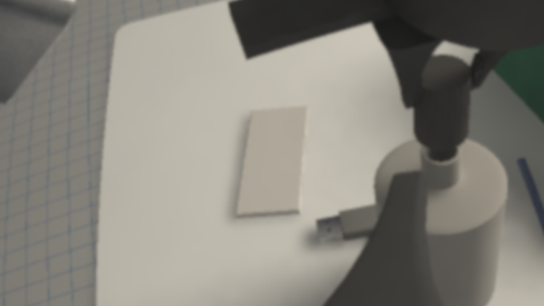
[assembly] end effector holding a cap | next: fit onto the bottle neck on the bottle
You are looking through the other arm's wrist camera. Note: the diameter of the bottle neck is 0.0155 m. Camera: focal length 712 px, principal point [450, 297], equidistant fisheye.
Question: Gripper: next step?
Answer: It's lined up and straight, so push it straight on.
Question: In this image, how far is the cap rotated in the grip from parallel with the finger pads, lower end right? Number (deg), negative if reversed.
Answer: 0
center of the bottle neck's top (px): [440, 150]
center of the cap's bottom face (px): [441, 131]
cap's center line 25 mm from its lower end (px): [441, 79]
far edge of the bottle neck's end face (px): [441, 135]
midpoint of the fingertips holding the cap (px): [441, 94]
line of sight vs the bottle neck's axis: 44°
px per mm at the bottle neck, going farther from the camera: 1.9
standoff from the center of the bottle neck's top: 10 mm
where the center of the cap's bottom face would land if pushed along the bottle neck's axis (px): [440, 150]
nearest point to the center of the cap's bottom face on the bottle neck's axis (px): [441, 130]
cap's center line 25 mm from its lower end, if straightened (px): [441, 79]
